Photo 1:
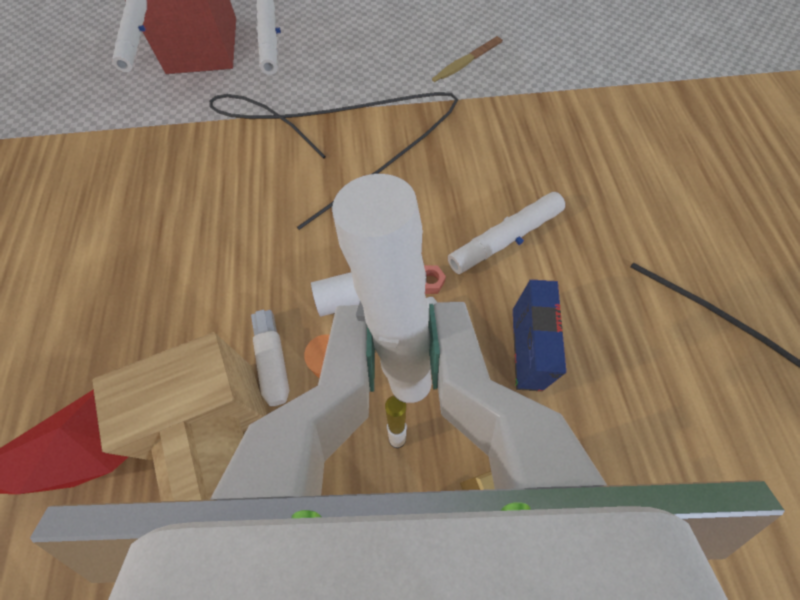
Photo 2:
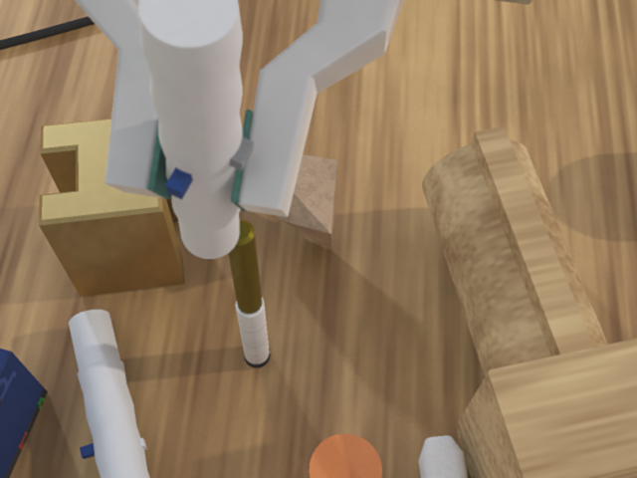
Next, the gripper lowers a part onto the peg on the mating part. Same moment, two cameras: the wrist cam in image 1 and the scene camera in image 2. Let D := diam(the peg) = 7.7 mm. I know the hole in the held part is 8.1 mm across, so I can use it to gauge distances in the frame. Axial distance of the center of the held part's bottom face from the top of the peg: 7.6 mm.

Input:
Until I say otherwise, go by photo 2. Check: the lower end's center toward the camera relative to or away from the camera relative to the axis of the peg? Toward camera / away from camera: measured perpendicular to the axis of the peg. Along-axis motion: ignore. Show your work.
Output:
Lower end at [210, 232], peg at [239, 230]
Gap along the axis ≈ 7.6 mm
Pushed straight on, it lands at [213, 247]
Its miss has a component of 12.2 px toward the camera
Scale that way ≈ 3.46 px/mm
Offset = 12.2 / 3.46 = 3.5 mm
Answer: toward

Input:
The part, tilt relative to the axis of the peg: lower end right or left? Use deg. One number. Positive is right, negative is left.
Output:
-3

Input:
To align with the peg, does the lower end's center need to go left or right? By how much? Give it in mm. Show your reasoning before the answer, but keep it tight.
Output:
Lower end at [210, 232], peg at [239, 230]
Gap along the axis ≈ 7.6 mm
Pushed straight on, it lands at [213, 247]
Its miss has a component of 28.6 px left
Scale that way ≈ 3.97 px/mm
Offset = 28.6 / 3.97 = 7.2 mm
Answer: right, 7.2 mm

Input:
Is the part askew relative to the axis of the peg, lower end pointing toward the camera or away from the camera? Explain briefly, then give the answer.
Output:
Lower end at [210, 232]
50 mm back along its center line: [200, 131]
If it were straight, that would be at [184, 105]
The difference has a component of 27.2 px toward the camera
At about 4.28 px/mm, that's 27.2 / 4.28 = 6.4 mm
Its tail end leans asin(6.4 / 50) = 7° that way, so its lower end points away from the camera
Answer: away
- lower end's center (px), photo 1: [410, 382]
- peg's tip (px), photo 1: [395, 405]
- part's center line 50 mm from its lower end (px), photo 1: [396, 311]
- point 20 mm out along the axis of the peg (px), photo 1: [394, 392]
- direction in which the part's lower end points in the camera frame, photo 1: [0.09, 0.51, 0.85]
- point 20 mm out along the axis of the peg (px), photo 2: [233, 188]
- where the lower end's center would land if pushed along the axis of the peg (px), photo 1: [410, 388]
